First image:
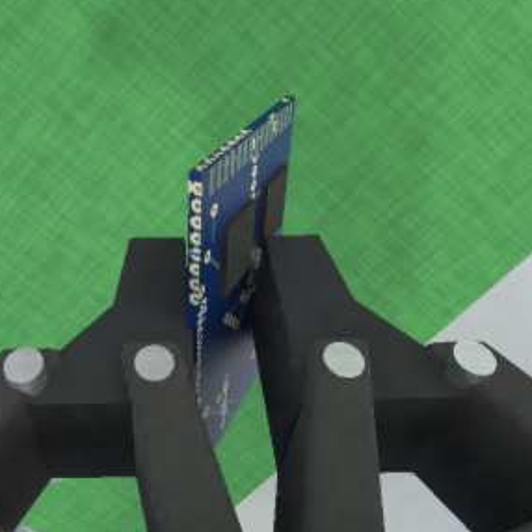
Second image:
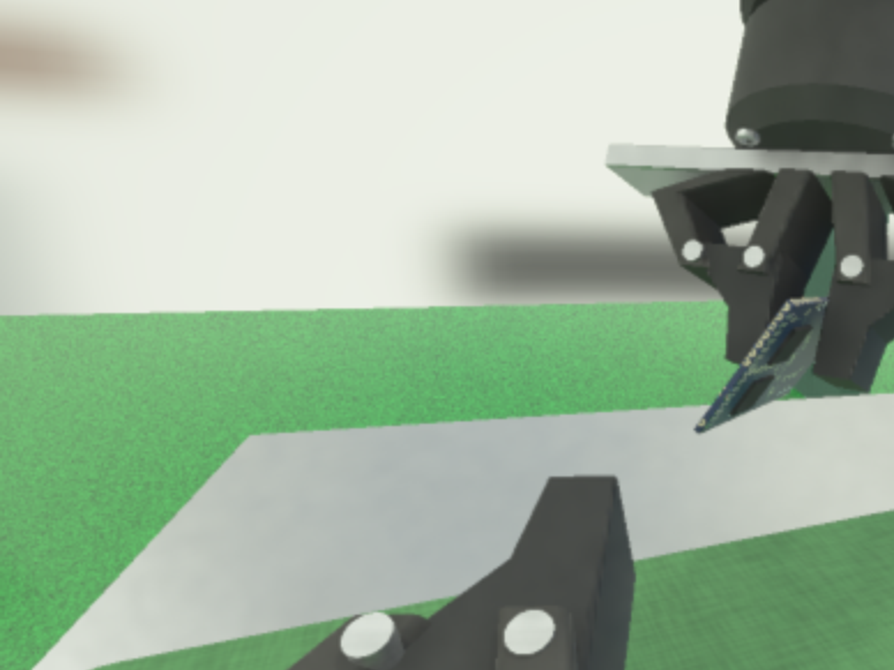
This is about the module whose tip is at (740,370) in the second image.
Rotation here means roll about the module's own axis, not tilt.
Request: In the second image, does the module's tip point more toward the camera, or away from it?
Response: toward

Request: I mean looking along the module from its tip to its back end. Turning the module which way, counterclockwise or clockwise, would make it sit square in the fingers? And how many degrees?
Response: counterclockwise, 31°

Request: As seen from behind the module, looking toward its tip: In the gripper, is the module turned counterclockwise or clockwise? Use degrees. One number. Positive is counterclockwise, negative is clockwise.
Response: +31

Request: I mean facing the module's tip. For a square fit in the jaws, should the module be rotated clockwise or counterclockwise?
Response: counterclockwise
